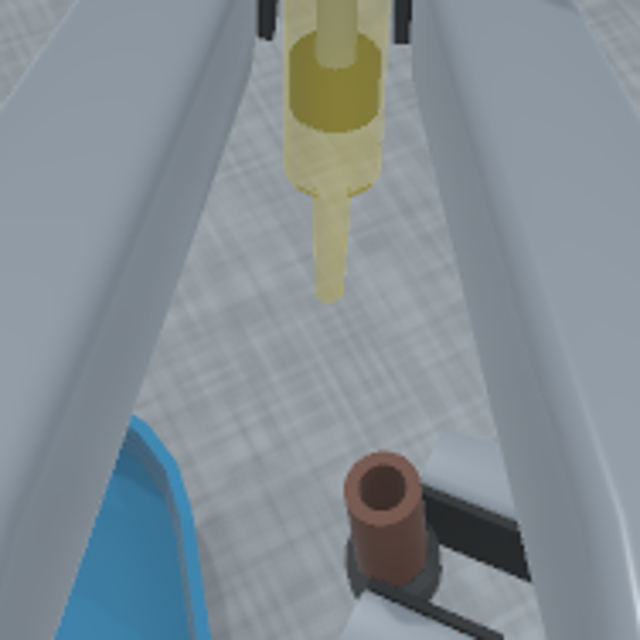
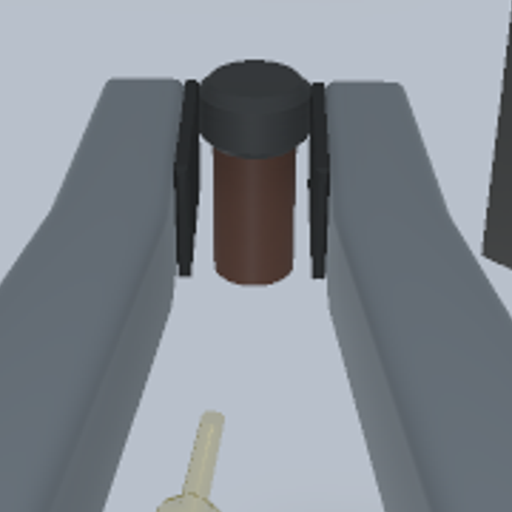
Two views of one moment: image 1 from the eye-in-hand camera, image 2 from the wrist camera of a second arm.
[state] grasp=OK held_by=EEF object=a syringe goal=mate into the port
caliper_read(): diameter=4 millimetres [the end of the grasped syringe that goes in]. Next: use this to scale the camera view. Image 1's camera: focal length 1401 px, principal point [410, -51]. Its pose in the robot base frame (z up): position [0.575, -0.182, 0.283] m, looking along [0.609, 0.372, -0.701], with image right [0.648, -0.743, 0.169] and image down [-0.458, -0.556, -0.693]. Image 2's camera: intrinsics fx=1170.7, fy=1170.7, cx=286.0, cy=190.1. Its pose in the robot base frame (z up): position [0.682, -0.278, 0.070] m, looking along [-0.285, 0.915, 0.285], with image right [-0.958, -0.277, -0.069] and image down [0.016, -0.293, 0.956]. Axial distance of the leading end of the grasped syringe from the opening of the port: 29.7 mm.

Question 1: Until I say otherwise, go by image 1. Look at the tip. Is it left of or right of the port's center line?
left
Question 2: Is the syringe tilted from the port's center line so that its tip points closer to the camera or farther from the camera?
closer
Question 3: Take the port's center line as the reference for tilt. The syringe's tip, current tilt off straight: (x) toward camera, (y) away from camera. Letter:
x
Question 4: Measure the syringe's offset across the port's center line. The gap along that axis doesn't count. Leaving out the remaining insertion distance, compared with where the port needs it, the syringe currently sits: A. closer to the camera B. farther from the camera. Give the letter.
B
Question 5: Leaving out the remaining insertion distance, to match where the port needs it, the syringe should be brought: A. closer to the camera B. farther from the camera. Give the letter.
A
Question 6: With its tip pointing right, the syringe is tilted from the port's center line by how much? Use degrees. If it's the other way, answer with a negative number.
-7.7
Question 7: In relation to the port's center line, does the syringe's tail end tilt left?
no
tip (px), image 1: [329, 291]
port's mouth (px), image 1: [382, 487]
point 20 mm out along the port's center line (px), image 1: [369, 401]
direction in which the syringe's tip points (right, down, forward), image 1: [-0.05, 0.83, 0.55]
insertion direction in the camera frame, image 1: [0.06, 0.74, 0.67]
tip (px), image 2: [213, 418]
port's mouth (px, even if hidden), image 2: [253, 263]
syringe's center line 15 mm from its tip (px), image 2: [194, 500]
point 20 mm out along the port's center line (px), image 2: [252, 395]
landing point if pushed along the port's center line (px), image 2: [210, 232]
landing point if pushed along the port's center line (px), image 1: [352, 427]
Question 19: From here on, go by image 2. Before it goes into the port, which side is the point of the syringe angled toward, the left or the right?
It's angled toward the right.
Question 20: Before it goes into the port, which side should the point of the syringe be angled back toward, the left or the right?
It should be angled back toward the left.
